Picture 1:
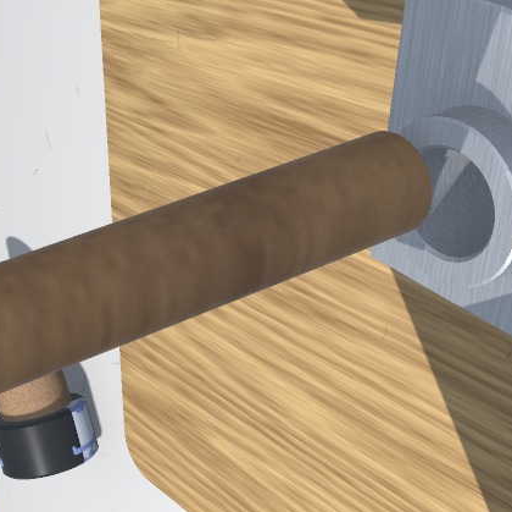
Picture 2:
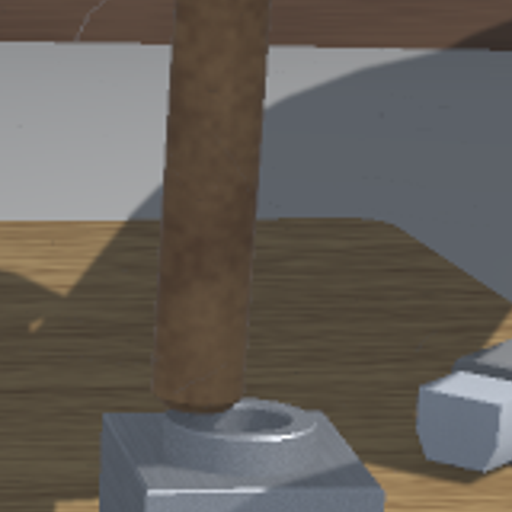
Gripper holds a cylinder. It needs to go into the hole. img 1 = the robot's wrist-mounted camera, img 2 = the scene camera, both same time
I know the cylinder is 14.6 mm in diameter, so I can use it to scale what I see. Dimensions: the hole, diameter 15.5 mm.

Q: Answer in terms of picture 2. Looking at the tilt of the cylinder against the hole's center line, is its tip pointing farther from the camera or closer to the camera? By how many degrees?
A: closer, 0.6 degrees
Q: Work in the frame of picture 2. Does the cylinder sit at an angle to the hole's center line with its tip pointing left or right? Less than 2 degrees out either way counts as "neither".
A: neither
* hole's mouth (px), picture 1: (445, 204)
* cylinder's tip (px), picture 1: (400, 178)
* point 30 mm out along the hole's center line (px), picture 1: (272, 269)
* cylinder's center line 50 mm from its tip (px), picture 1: (105, 288)
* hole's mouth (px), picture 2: (240, 417)
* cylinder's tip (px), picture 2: (196, 405)
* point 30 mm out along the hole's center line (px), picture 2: (250, 228)
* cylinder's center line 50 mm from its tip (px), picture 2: (217, 85)
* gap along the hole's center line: 2 mm
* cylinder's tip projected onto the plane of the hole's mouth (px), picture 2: (195, 414)
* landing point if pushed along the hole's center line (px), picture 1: (408, 175)
